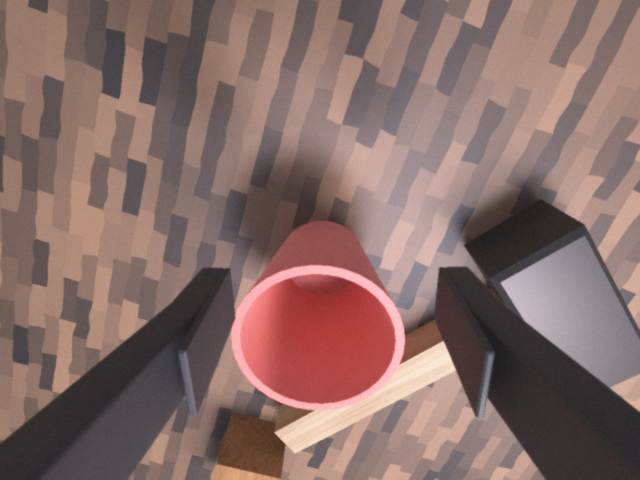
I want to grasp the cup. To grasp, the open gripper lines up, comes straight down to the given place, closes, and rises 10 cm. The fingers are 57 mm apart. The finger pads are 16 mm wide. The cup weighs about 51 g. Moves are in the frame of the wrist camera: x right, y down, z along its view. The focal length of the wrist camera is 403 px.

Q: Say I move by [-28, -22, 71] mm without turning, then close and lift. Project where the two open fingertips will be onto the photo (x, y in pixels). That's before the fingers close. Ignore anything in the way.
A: [204, 226] and [328, 225]

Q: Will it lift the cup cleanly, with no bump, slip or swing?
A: No
